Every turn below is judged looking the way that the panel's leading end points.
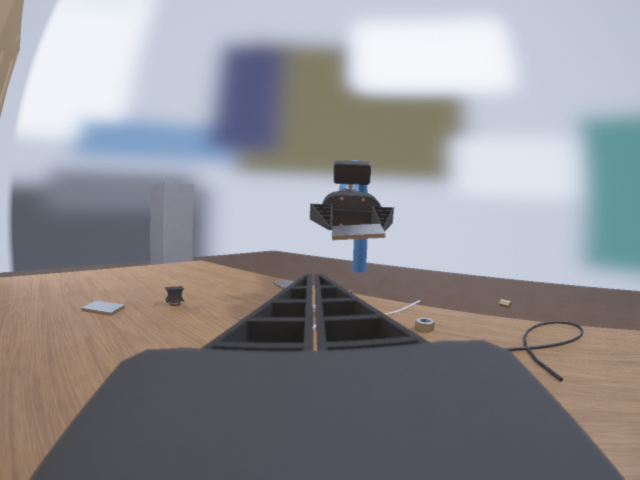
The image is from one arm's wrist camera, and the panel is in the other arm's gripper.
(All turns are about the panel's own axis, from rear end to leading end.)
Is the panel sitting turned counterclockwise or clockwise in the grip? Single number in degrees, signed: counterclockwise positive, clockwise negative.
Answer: -5
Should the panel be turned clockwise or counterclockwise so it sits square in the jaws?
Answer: counterclockwise
